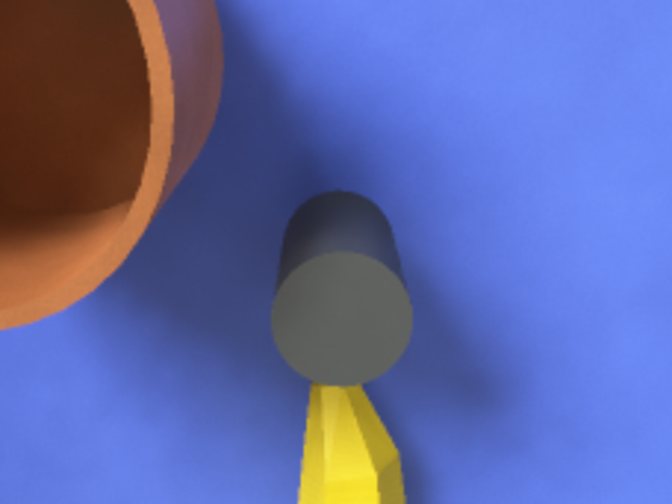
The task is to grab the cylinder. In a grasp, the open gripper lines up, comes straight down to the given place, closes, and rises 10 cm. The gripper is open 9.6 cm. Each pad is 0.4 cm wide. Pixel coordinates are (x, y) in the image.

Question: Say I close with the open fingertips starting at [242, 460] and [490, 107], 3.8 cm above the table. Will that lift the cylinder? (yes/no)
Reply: yes
